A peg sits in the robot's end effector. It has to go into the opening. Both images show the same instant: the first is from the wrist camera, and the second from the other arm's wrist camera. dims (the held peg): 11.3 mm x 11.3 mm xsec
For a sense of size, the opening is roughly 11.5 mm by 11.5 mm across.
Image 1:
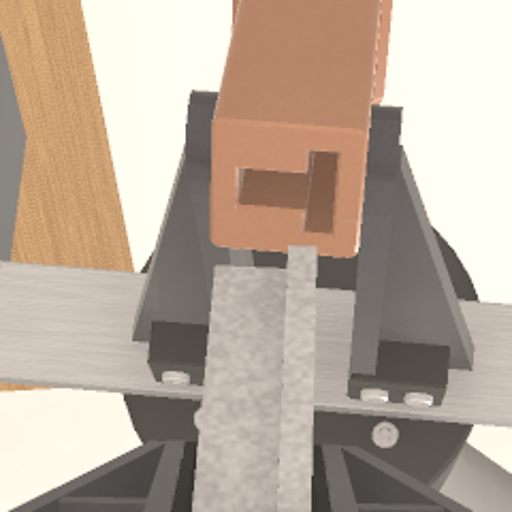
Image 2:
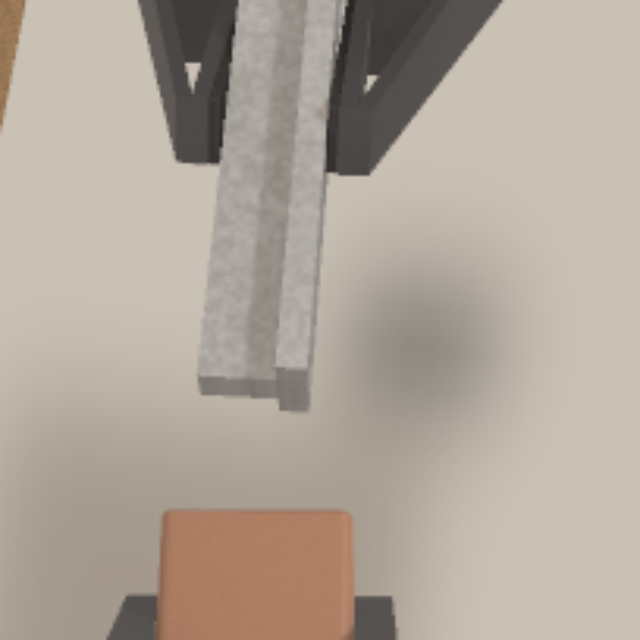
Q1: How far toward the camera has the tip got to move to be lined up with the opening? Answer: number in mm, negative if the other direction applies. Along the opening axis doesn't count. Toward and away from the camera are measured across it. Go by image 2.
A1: -2.3
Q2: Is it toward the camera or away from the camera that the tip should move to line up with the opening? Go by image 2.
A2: away
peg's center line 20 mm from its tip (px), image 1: [257, 401]
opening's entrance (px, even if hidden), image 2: [261, 538]
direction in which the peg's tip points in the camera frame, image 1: [0.03, -0.70, 0.71]
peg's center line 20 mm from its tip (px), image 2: [269, 218]
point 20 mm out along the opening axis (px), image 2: [265, 356]
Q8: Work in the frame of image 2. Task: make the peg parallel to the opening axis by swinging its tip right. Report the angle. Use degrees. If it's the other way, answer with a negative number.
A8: 3
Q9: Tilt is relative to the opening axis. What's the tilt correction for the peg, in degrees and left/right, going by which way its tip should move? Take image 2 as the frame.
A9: 3° right
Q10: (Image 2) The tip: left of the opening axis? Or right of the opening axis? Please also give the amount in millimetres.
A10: left, 1.2 mm
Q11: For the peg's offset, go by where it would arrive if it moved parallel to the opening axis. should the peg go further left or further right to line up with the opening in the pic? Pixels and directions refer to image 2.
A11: further right
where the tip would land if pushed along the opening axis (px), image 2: [249, 530]
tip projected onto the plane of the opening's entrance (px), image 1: [276, 207]
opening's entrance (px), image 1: [286, 191]
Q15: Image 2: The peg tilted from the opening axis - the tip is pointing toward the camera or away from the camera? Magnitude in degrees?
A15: 0 degrees
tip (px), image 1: [264, 285]
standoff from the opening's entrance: 15.3 mm
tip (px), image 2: [253, 388]
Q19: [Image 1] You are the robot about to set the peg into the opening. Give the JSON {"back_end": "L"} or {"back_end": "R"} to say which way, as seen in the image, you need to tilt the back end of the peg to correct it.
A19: {"back_end": "L"}
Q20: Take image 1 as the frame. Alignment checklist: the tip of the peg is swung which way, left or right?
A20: left
